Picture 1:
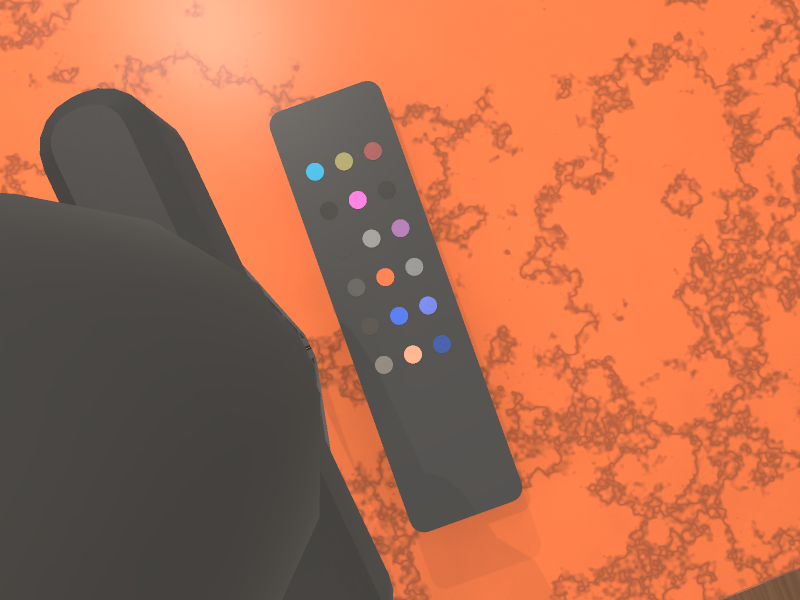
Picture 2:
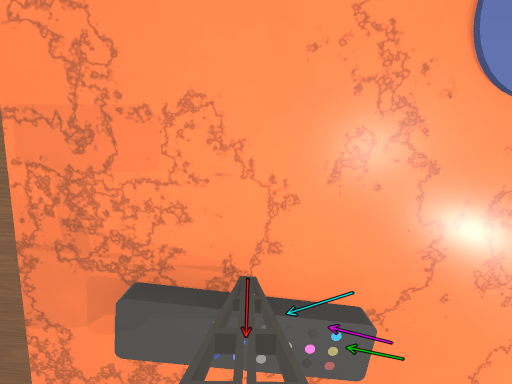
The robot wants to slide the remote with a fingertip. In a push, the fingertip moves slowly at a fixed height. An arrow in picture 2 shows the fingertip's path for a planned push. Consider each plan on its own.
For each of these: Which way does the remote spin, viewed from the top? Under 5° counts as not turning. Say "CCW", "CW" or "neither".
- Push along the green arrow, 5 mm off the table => neither
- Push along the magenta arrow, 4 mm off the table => neither
